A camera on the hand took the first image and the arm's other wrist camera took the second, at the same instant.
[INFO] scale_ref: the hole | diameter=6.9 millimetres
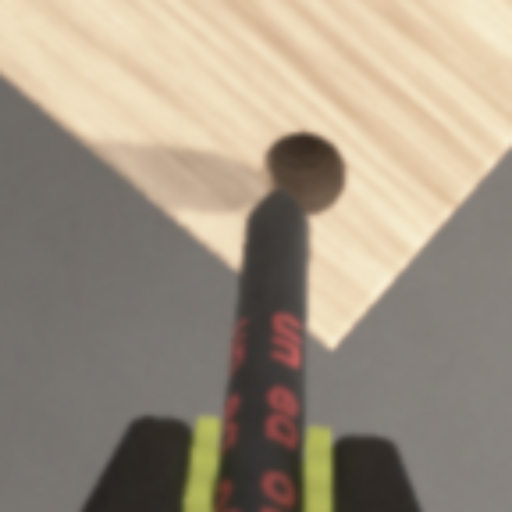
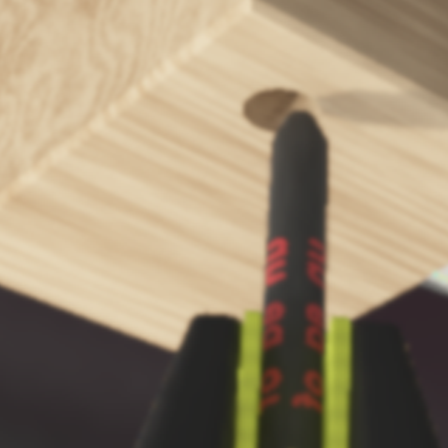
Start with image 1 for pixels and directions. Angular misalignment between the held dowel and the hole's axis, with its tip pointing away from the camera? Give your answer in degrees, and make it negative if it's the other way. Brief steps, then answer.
Tip at x=279, y=204
20 mm back along its center line: x=265, y=399
If it were straight, that would be at x=267, y=348
The difference has a component of 53.5 px away from the camera
At about 15.73 px/mm, that's 53.5 / 15.73 = 3.4 mm
Its tail end leans asin(3.4 / 20) = 10° that way, so its tip points toward the camera
So: -10
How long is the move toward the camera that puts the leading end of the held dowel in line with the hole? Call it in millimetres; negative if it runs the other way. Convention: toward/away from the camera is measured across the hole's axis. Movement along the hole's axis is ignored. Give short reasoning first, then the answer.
Image 1: tip at x=279, y=204, hole at x=303, y=174
Image 2: tip at x=301, y=120, hole at x=281, y=111
Let g be the gap along the axis, d the offset away from image 1's camera, and s the offset to the right in image 1
s ≈ -1.7 mm
In image 1 it looks 2.3 mm out along the axis: 0.39 g + 0.92 d + 0.02 s = 2.3
In image 2 it looks 0.7 mm out along the axis: 0.81 g - 0.58 d - 0.01 s = 0.7
Solving: g = 2.0 mm, d = 1.7 mm
So: 1.7
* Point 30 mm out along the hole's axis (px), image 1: x=294, y=403
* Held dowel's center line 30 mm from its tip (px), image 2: x=290, y=409
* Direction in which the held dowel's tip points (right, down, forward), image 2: [0.03, -0.77, 0.64]
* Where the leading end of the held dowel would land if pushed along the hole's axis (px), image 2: x=301, y=101
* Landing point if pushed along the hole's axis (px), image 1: x=280, y=193
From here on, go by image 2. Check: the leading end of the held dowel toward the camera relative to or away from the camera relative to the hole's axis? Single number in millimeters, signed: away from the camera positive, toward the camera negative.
-1.6
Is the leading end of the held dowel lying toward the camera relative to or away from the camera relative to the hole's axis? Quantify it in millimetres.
Toward, 1.6 mm
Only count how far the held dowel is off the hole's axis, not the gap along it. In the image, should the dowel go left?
Yes
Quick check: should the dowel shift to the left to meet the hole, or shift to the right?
It should shift to the left.
